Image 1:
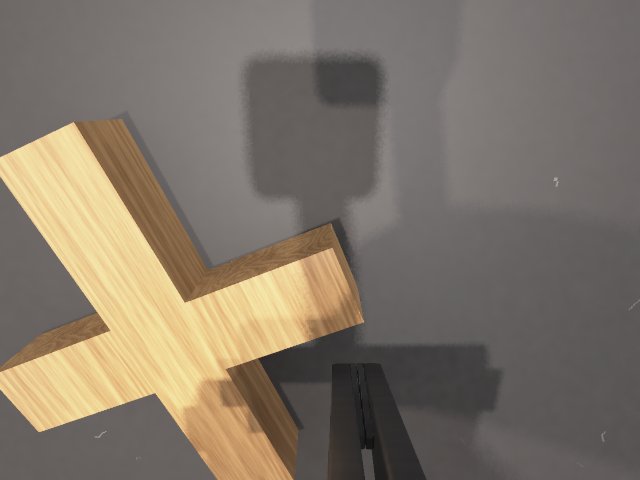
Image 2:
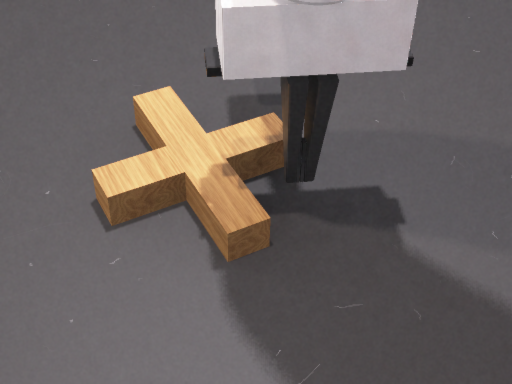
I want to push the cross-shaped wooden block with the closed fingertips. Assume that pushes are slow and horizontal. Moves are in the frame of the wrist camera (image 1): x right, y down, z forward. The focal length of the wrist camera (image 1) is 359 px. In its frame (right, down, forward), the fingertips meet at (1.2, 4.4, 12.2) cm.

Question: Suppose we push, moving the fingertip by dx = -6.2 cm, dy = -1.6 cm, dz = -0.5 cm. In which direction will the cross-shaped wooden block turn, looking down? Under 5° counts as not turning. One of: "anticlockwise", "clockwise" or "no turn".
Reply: no turn
